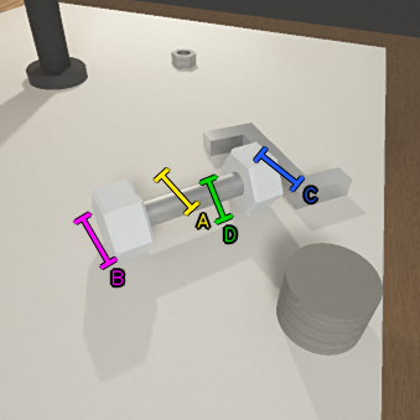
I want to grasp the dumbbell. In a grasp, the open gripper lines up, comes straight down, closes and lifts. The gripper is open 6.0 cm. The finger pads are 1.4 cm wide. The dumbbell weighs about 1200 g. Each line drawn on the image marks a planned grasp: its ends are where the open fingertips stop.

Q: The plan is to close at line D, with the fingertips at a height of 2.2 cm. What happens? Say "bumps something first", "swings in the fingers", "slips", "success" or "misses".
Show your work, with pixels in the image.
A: Open fingertips: (208, 180) and (223, 219)
Way in: clear.
The fingers overlap it by 1.9 cm from their tips.
Width at the pads: 2.8 cm
Once gripped, the pads press on it about 15° from head-on.
Weight: about 1200 g
Center of mass: (191, 198), 2.5 cm horizontally from the middle of where it's gripped
That's more twist than the pads can resist.
Answer: swings in the fingers
